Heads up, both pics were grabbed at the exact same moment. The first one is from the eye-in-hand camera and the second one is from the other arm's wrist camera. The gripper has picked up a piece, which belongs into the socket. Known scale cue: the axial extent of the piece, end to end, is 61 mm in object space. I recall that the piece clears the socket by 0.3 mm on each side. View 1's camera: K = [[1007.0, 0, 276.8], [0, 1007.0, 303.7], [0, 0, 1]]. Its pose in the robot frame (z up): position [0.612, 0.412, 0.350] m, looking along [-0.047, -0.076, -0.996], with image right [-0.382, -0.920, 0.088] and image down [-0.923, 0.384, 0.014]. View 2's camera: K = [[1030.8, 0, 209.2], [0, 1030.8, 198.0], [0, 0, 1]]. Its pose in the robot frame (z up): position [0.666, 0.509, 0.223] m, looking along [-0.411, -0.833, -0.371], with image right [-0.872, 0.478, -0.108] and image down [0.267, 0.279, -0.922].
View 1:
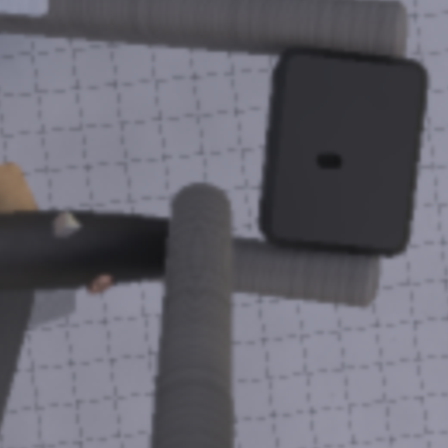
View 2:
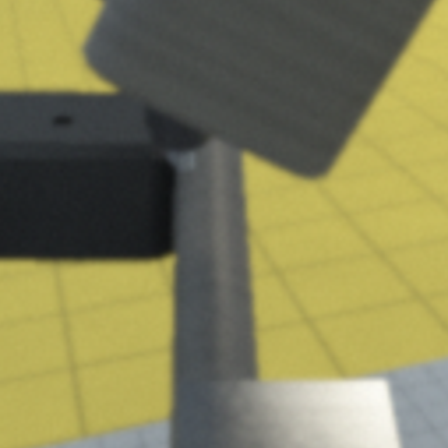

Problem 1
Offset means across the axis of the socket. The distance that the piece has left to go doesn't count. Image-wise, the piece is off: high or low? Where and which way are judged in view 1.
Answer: Low
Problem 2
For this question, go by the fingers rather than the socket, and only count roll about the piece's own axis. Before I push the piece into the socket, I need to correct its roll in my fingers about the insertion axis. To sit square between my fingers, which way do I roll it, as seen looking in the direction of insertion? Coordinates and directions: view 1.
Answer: Clockwise
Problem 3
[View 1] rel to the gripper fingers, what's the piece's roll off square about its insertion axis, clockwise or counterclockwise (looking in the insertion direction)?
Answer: counterclockwise
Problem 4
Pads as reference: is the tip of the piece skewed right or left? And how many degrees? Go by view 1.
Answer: Right, 33 degrees
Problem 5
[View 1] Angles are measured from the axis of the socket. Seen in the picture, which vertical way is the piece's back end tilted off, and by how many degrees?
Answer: Up, 3°
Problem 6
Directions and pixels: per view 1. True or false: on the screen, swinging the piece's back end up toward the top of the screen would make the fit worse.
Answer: True
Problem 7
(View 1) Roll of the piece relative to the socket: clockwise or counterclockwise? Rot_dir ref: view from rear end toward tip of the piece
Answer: Counterclockwise
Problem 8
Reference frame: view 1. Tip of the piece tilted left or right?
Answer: Right
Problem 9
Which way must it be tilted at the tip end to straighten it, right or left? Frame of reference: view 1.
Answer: left
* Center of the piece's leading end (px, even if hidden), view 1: (213, 246)
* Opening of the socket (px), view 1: (329, 161)
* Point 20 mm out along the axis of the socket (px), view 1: (344, 159)
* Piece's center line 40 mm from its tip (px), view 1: (46, 250)
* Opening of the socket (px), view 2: (62, 120)
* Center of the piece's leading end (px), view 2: (180, 160)
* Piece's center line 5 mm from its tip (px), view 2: (180, 134)
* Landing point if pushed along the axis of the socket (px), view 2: (180, 168)
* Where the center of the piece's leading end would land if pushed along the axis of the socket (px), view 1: (213, 245)
